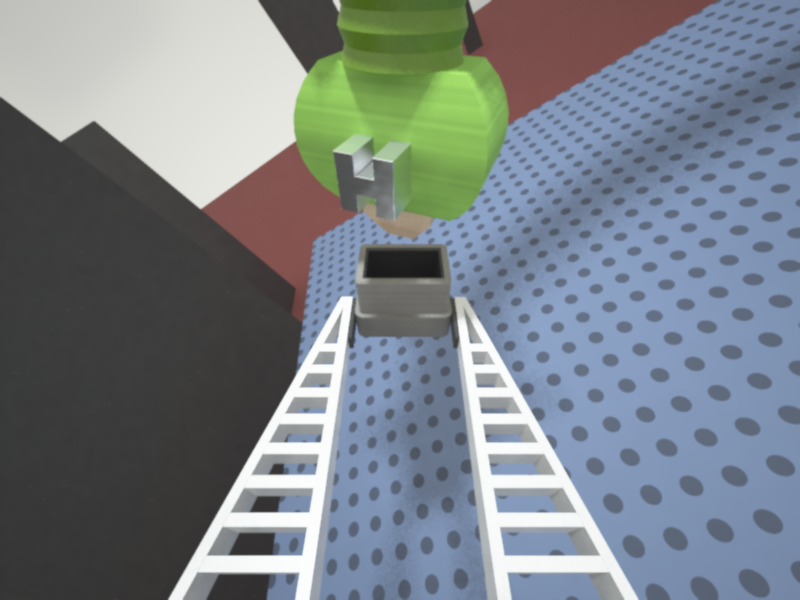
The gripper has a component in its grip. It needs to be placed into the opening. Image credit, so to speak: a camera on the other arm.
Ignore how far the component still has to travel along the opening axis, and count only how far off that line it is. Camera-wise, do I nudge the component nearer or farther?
nearer

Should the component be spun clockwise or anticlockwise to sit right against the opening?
anticlockwise

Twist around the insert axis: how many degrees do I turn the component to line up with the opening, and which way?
22°, counterclockwise
